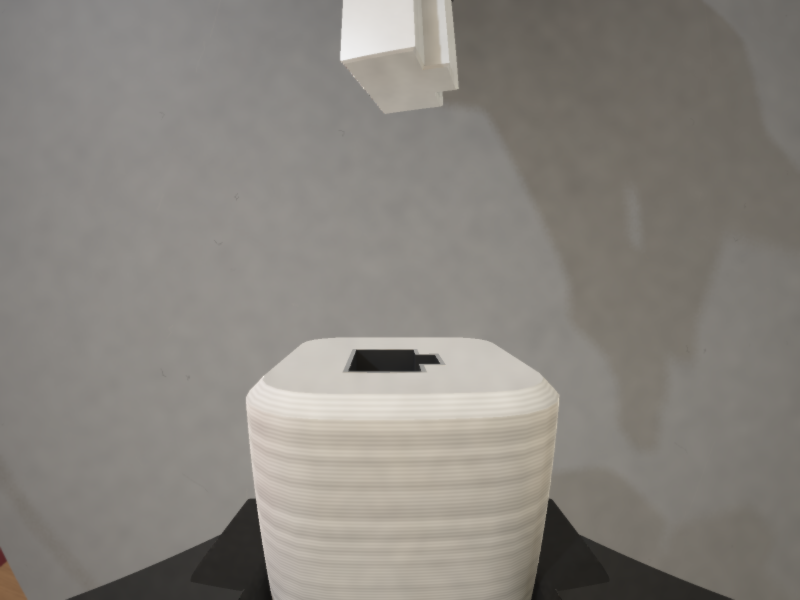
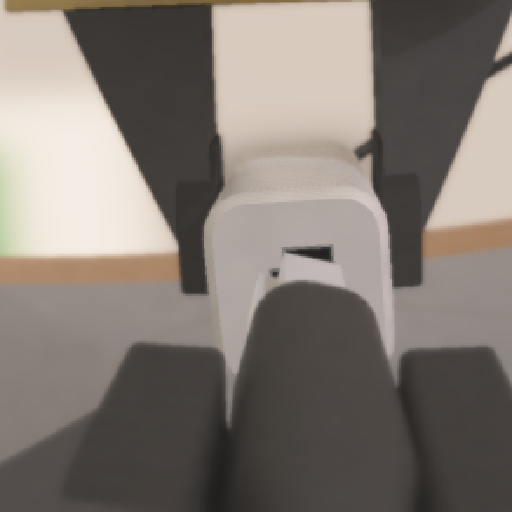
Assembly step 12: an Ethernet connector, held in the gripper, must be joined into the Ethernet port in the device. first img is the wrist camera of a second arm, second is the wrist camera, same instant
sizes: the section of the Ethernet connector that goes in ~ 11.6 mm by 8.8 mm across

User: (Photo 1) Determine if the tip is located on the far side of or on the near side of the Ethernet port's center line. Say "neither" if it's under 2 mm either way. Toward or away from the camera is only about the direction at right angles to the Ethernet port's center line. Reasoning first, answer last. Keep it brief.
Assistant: Photo 1: tip at (397, 86), Ethernet port at (384, 359)
Photo 2: tip at (300, 302), Ethernet port at (310, 285)
Let g be the gap along the axis, d the offset away from photo 1's camera, and s the offset to the right in photo 1
s ≈ 1.1 mm
In photo 1 it looks 25.1 mm out along the axis: 0.98 g + 0.2 d = 25.1
In photo 2 it looks 2.0 mm out along the axis: 0.31 g + 0.95 d + 0.02 s = 2.0
Solving: g = 27.0 mm, d = -6.7 mm
Answer: Near side
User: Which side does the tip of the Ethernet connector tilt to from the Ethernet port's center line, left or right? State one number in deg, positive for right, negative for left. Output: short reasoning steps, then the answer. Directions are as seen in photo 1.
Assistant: Tip at (397, 86)
10 mm back along its center line: (395, 7)
If it were straight, that would be at (397, 3)
The difference has a component of 1.8 px left
At about 9.76 px/mm, that's 1.8 / 9.76 = 0.2 mm
Its tail end leans asin(0.2 / 10) = 1° that way, so its tip points right
Answer: +1
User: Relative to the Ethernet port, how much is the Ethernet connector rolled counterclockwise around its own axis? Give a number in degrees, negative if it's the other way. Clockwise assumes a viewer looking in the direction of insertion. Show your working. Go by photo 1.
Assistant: Across its tip, its midline runs from (353, 93) to (442, 79)
Matched to the Ethernet port, that would run from (350, 87) to (443, 87)
So it's rolled about 18° clockwise
Answer: -18
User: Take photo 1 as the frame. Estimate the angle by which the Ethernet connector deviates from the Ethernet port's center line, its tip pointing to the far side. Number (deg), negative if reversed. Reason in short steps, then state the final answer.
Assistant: Tip at (397, 86)
10 mm back along its center line: (395, 7)
If it were straight, that would be at (397, 3)
The difference has a component of 4.1 px to the far side
At about 5.25 px/mm, that's 4.1 / 5.25 = 0.8 mm
Its tail end leans asin(0.8 / 10) = 5° that way, so its tip points to the near side
Answer: -5
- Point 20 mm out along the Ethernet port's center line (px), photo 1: (385, 171)
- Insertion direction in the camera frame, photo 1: [0.00, 1.00, 0.06]
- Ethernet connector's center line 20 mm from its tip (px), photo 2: (305, 387)
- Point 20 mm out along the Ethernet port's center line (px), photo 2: (312, 332)
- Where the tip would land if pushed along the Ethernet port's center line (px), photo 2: (300, 243)
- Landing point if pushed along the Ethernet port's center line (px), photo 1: (396, 374)
